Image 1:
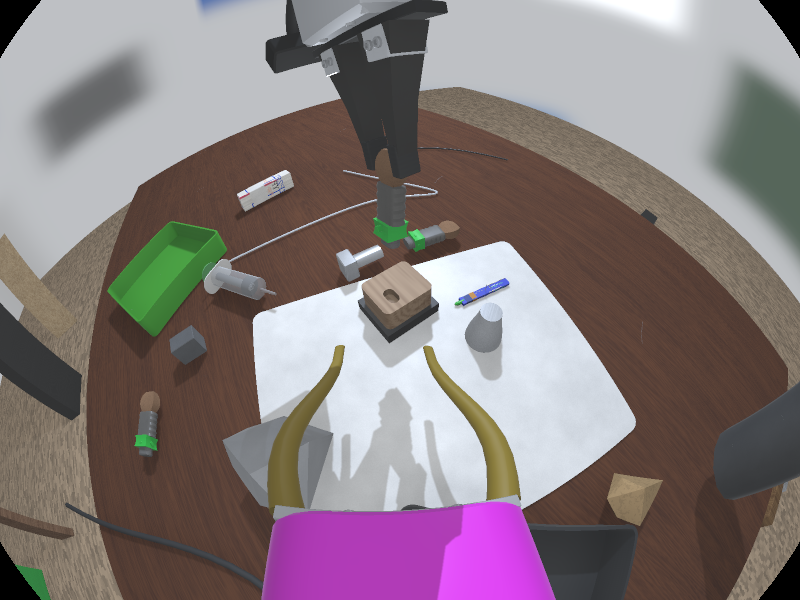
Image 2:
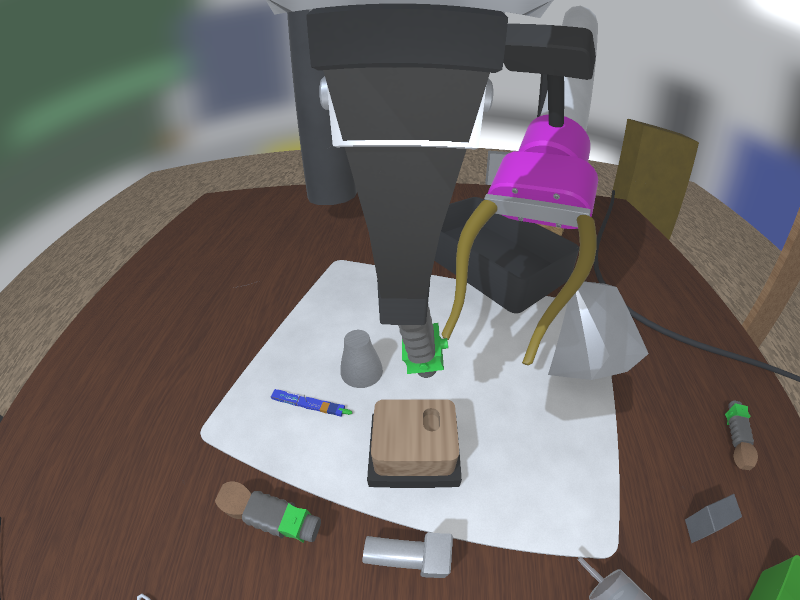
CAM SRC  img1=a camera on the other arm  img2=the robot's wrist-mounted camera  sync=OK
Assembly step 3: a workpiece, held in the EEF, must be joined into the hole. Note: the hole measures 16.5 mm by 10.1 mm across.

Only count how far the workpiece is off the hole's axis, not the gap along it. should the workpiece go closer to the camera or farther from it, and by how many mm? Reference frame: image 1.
closer to the camera, 3.9 mm
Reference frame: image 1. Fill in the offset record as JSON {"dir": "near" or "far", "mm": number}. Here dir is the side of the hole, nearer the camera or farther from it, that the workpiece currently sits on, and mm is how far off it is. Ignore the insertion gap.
{"dir": "far", "mm": 3.9}
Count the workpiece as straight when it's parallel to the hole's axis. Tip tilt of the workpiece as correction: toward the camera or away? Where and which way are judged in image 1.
As correction, the tip should be tilted 11° away from the camera.
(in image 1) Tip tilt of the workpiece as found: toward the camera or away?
As found, the tip is tilted 11° toward the camera.
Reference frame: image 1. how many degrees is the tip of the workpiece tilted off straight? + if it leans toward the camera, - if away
+11°
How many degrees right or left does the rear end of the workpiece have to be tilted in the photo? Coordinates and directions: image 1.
6° left.
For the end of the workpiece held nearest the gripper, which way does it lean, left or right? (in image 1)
right
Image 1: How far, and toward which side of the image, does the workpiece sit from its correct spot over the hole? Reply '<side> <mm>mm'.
right 3.4mm
